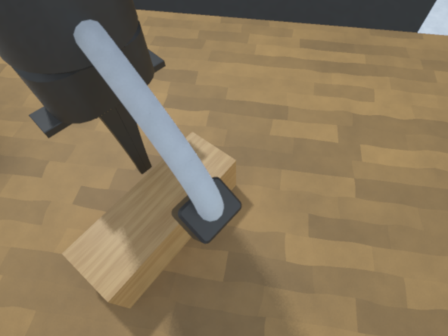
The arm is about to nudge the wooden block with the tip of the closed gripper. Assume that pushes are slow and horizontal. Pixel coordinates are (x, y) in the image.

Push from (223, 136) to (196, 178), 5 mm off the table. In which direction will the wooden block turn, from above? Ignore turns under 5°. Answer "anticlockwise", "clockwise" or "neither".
neither
